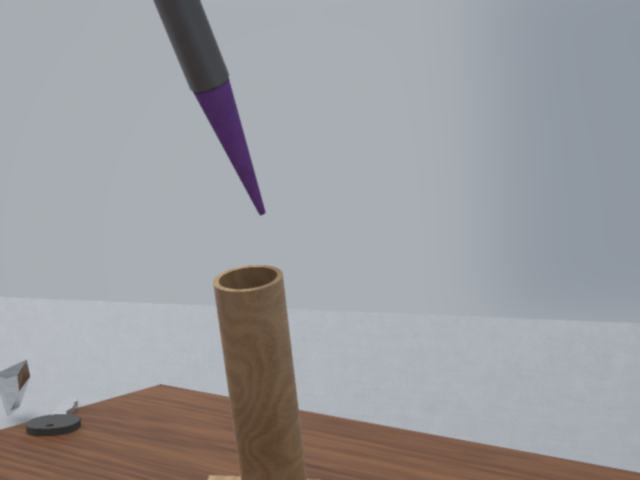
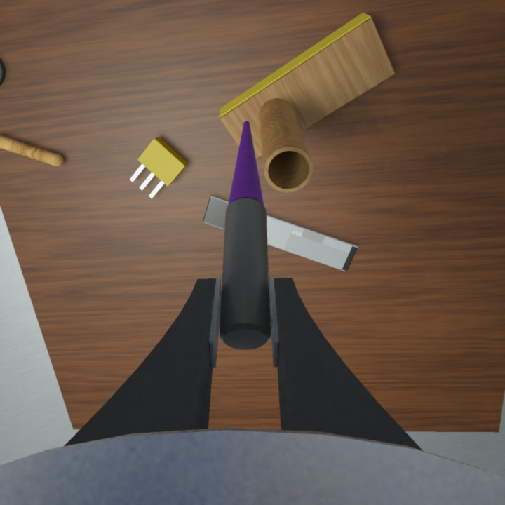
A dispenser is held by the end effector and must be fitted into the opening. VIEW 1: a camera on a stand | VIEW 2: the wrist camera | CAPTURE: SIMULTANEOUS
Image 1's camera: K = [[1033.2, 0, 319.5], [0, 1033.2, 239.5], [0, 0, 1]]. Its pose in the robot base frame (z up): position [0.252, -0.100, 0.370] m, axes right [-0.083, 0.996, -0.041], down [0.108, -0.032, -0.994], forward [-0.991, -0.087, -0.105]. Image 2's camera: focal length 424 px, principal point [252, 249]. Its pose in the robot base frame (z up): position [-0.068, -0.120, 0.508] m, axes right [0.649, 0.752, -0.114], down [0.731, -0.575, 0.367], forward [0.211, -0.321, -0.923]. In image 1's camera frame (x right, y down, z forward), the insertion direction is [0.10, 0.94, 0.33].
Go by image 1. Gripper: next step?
Swing the dispenser's tail end 13° right and 10° to the far side, pivoting on its tip. Move the dispenser 6.8 mm left and 28.1 mm to the near side. Then slide it straight in.
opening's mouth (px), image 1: [248, 277]
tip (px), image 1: [262, 213]
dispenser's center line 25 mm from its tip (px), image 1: [235, 145]
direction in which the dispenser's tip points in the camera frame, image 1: [0.30, 0.81, 0.50]
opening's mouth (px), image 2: [288, 170]
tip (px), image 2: [246, 123]
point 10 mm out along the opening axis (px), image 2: [290, 180]
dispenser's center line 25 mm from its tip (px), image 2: [246, 166]
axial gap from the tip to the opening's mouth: 10.0 mm
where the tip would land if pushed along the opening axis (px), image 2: [246, 115]
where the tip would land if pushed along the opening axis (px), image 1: [266, 243]
